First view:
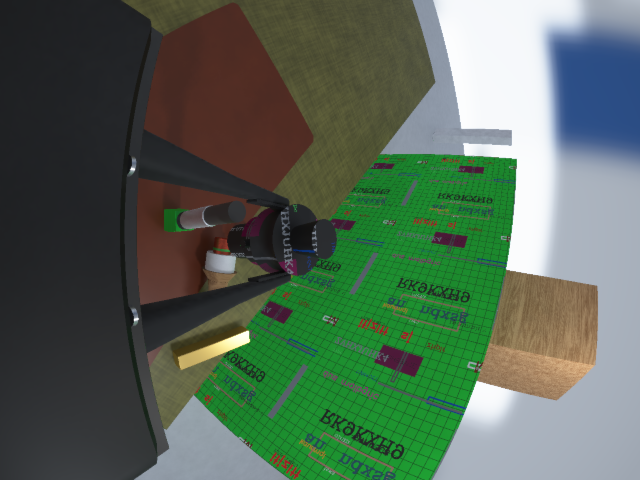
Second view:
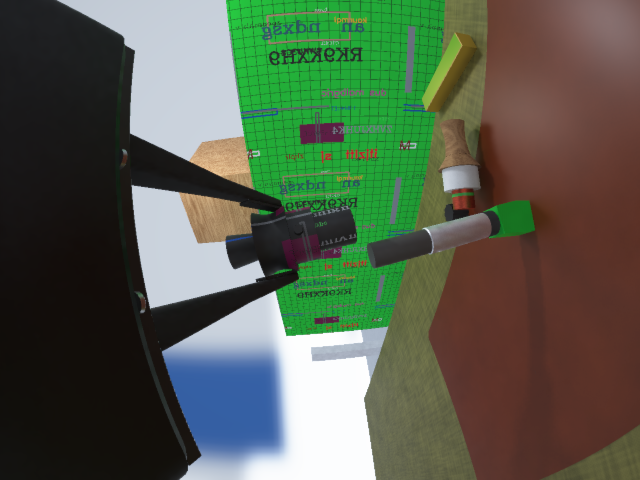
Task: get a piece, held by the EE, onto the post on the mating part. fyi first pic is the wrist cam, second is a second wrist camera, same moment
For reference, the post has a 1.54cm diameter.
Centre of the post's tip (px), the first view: [237, 211]
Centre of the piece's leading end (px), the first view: [241, 241]
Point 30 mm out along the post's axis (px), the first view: [264, 207]
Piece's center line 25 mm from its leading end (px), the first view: [264, 240]
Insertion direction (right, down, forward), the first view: [-0.77, 0.02, 0.64]
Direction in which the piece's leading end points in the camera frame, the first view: [-0.77, 0.02, 0.64]
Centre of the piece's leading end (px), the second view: [351, 223]
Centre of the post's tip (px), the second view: [371, 256]
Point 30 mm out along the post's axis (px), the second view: [321, 268]
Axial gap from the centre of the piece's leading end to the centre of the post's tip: 7.2 mm
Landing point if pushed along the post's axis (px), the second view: [363, 221]
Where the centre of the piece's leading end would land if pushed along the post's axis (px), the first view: [235, 241]
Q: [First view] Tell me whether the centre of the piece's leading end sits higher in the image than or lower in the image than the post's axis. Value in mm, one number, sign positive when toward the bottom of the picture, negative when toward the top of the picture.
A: 20.6
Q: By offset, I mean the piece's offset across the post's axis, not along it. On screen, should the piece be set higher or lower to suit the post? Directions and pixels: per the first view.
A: higher
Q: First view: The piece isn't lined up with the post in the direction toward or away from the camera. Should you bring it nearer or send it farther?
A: Farther
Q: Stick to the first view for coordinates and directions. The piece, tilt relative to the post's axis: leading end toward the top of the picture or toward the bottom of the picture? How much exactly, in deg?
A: 0°
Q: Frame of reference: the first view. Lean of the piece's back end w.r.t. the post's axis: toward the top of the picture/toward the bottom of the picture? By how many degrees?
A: 0°
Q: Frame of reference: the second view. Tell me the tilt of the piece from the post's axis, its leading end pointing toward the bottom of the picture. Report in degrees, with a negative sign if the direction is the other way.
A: 0
